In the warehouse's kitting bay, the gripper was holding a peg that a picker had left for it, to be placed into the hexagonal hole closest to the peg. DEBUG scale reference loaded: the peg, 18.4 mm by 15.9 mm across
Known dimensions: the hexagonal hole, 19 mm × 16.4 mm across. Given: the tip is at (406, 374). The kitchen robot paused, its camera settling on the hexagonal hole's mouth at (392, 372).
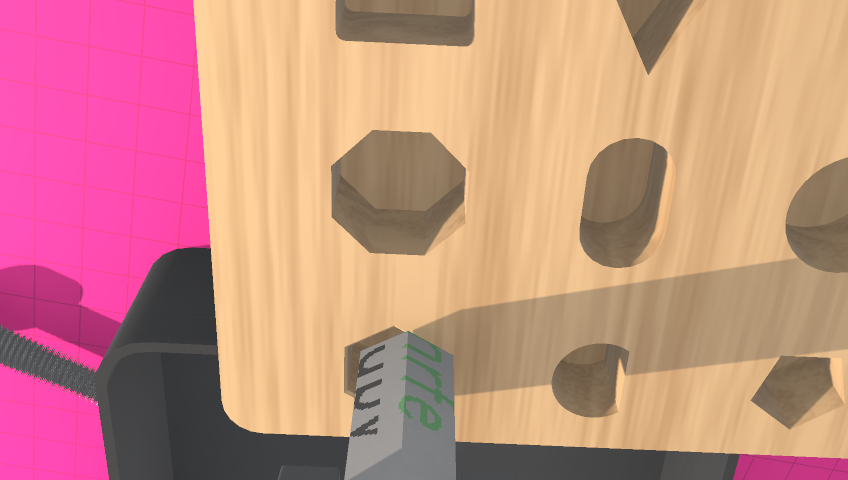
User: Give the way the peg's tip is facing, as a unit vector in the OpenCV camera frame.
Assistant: [0.01, -0.47, 0.88]
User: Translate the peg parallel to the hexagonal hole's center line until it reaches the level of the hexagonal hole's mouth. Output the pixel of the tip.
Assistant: (406, 360)
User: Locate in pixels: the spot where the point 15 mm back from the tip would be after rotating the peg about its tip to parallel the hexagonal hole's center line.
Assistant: (403, 431)
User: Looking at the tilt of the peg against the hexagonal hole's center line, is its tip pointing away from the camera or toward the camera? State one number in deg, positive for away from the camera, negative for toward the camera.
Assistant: 0
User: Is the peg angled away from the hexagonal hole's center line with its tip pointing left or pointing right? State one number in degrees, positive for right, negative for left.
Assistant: 0
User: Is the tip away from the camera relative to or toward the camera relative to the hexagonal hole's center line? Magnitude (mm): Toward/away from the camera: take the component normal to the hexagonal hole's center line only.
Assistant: 2.7 mm toward
